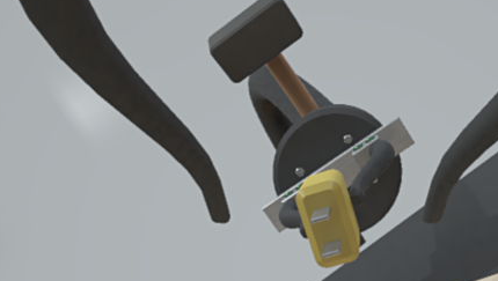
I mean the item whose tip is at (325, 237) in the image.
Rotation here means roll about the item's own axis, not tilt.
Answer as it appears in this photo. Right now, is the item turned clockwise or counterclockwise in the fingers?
Clockwise
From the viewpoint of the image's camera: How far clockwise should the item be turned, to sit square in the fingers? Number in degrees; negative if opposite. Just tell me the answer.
-17
